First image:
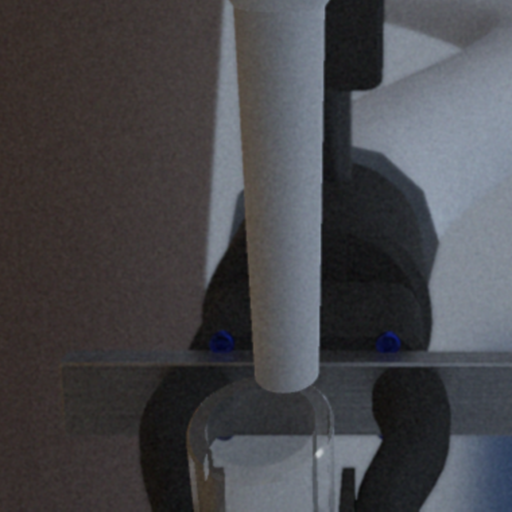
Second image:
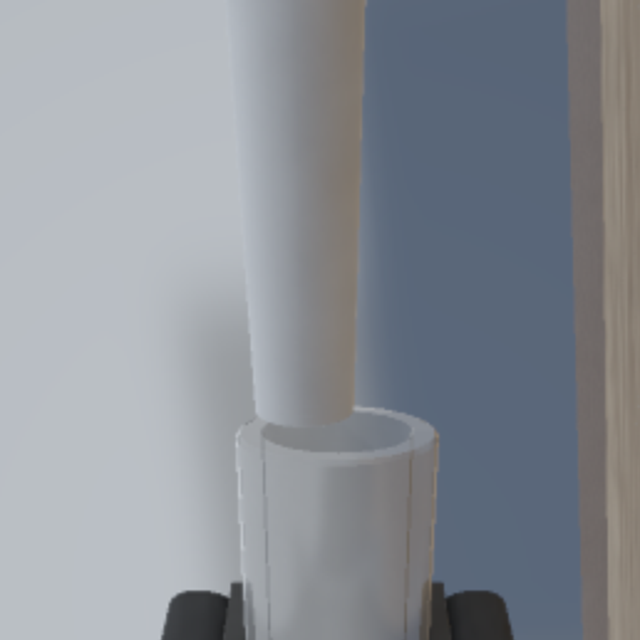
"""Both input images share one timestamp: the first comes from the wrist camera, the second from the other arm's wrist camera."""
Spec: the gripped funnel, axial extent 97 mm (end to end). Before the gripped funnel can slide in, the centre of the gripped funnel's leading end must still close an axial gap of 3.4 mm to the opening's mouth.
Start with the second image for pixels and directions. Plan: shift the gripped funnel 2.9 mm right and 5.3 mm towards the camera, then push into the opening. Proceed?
No. That move goes the wrong way. Swing the gripped funnel's rear end 6° away from the camera, pivoting on its leading end. Move the gripped funnel 2.9 mm right and 5.3 mm away from the camera. Then slide it straight in.
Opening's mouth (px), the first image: [261, 423]
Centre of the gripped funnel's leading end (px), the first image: [287, 373]
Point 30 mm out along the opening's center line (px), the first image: [248, 220]
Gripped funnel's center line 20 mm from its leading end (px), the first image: [284, 236]
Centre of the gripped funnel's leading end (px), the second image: [304, 409]
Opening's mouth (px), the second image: [337, 430]
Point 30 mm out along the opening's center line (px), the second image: [337, 58]
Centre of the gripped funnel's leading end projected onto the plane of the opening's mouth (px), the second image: [305, 447]
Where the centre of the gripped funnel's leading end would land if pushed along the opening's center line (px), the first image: [287, 392]
